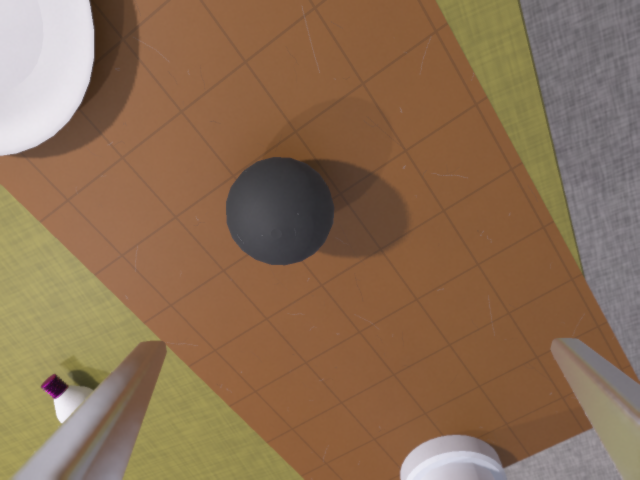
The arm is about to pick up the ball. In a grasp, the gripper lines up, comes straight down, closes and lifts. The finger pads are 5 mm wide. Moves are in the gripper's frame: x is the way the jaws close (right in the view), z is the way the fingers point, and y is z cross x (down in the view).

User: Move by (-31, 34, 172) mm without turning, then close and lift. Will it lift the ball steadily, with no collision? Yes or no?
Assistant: Yes
